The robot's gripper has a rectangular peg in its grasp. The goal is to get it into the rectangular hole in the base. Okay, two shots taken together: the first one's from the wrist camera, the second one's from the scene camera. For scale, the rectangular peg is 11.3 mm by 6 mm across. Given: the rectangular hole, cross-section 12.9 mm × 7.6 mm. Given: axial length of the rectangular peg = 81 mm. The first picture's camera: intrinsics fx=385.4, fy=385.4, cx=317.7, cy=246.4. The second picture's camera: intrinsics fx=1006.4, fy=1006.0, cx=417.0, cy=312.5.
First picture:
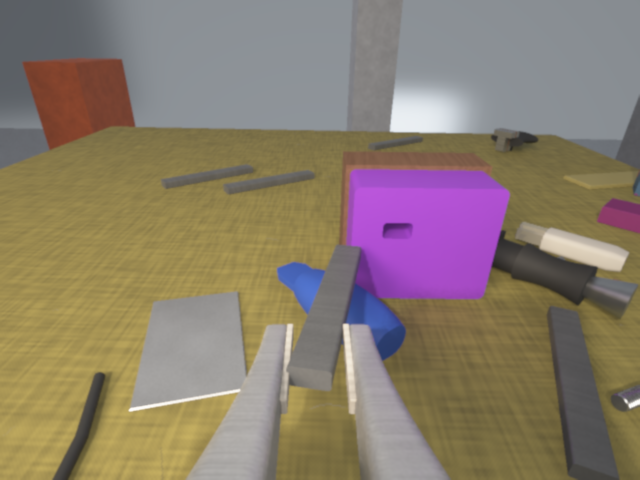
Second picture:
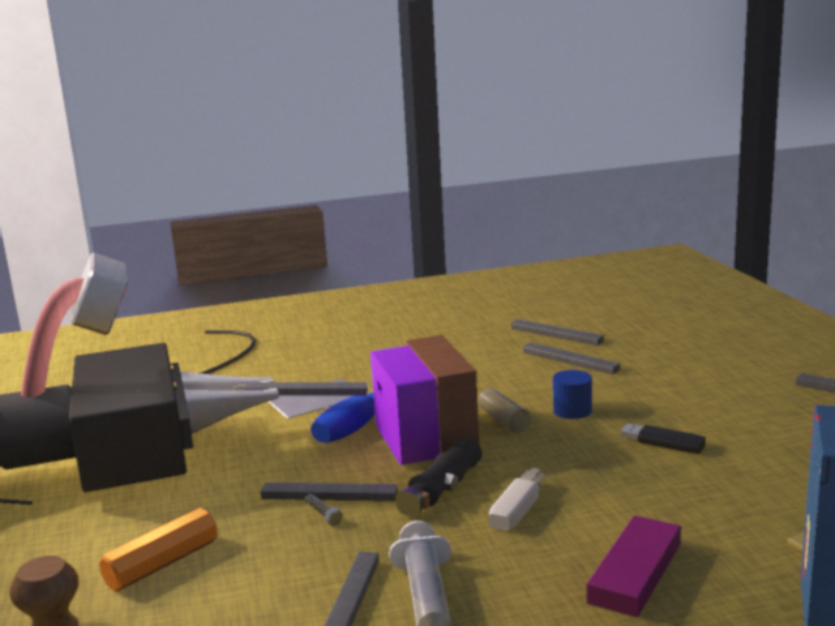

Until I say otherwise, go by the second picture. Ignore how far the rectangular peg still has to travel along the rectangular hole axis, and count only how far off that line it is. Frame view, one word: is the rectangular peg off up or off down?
up
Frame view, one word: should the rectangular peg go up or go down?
down
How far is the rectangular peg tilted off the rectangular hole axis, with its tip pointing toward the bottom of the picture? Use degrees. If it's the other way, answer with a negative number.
10
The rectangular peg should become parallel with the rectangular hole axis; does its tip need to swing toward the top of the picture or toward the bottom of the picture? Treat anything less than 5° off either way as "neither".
Up
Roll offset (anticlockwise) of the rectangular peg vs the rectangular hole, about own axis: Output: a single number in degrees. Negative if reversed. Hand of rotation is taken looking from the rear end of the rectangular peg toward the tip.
1
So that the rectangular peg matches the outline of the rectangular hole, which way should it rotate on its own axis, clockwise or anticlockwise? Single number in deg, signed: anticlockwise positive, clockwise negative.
-1
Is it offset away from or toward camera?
Away
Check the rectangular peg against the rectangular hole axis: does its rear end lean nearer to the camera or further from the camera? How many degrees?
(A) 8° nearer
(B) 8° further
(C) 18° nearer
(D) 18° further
B
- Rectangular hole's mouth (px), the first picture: (397,231)
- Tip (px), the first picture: (348,251)
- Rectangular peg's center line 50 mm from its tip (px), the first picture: (329,311)
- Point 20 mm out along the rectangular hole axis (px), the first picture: (406,253)
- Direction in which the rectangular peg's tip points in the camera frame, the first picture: [0.19, -0.37, 0.91]
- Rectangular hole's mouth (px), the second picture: (379,388)
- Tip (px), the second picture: (367,389)
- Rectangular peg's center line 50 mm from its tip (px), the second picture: (292,389)
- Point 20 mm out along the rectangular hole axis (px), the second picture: (349,393)
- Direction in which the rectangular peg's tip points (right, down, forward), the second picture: [0.99, 0.01, 0.10]
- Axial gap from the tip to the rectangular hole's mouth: 3.9 mm
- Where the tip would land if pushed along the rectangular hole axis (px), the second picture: (372,388)
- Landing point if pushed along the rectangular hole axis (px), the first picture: (347,247)
